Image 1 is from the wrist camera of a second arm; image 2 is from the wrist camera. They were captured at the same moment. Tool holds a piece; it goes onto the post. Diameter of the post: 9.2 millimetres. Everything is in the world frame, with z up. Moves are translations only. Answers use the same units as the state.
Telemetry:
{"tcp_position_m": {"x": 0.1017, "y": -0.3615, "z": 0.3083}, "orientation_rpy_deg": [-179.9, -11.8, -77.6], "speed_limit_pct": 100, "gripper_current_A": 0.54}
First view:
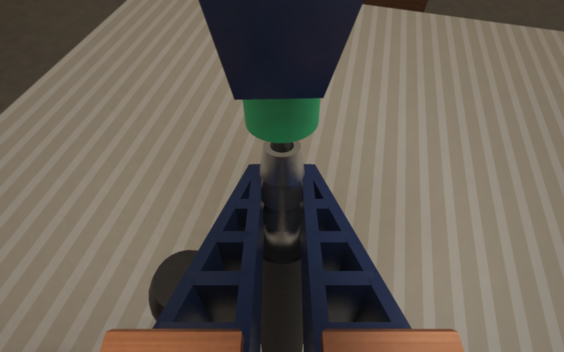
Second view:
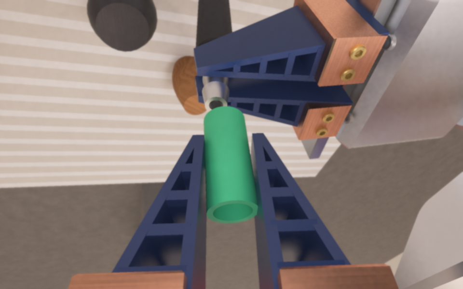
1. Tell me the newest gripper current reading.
0.54 A

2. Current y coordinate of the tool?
-0.3615 m
